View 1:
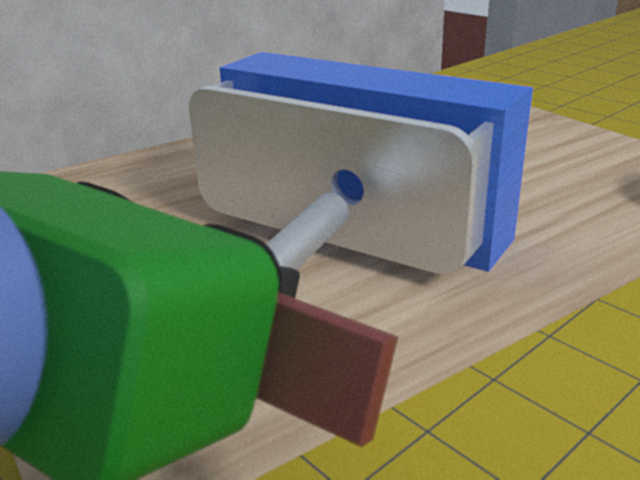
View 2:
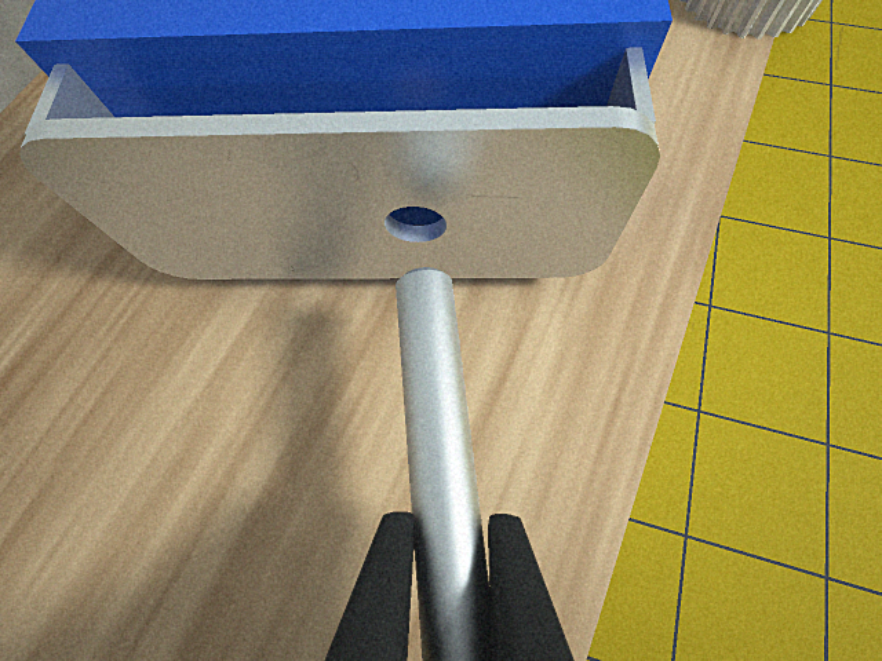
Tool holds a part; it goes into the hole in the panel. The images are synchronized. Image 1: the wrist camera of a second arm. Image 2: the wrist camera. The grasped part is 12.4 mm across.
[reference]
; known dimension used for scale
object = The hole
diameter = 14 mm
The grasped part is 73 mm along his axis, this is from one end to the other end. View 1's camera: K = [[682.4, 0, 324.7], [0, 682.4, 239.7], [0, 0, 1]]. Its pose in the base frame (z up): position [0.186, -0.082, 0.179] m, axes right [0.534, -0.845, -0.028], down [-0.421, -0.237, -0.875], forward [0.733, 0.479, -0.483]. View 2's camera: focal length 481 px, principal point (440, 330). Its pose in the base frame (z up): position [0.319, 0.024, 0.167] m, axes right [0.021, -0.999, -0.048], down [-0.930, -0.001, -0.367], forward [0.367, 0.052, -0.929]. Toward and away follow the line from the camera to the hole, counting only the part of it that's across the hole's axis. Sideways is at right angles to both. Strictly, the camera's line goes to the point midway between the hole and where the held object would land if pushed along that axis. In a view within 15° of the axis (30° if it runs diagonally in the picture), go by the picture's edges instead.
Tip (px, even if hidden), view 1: (334, 207)
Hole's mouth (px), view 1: (347, 187)
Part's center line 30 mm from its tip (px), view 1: (294, 244)
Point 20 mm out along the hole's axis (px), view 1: (317, 208)
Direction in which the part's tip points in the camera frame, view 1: [0.43, -0.43, 0.79]
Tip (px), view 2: (423, 278)
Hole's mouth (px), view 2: (415, 225)
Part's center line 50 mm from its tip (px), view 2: (446, 521)
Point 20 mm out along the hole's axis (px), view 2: (411, 306)
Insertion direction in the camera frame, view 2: [0.02, -0.93, 0.37]
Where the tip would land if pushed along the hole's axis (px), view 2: (425, 231)
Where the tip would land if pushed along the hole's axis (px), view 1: (351, 194)
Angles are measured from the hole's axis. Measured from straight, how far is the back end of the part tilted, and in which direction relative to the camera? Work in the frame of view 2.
2°, toward the camera
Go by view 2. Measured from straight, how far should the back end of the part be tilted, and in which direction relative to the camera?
2°, away from the camera
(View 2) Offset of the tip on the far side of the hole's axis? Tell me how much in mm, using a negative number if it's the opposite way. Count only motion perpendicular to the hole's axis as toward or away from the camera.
+2.2
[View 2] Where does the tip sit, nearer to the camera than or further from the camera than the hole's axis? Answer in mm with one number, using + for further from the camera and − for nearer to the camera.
+2.2
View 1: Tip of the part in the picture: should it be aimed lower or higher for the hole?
lower
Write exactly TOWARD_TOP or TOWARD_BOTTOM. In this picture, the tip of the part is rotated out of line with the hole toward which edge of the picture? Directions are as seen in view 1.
TOWARD_TOP
